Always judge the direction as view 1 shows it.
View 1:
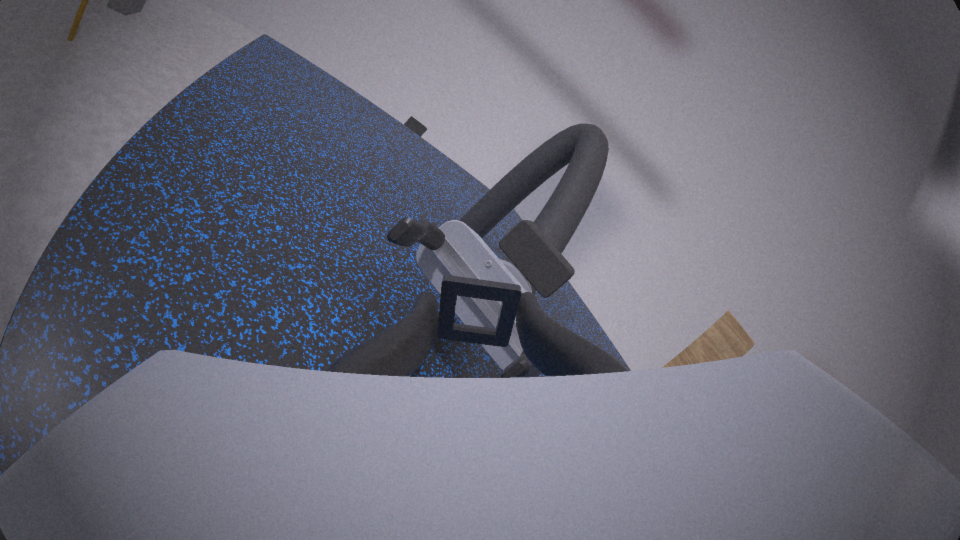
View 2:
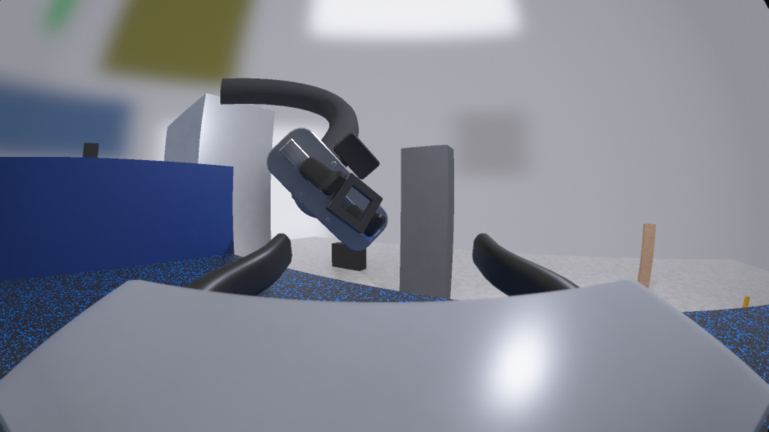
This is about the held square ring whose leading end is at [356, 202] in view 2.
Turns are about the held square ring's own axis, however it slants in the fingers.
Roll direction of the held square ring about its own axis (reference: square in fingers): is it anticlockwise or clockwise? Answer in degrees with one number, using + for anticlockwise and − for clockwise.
-7.2
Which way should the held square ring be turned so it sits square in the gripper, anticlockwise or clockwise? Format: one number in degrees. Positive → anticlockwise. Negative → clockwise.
7.2
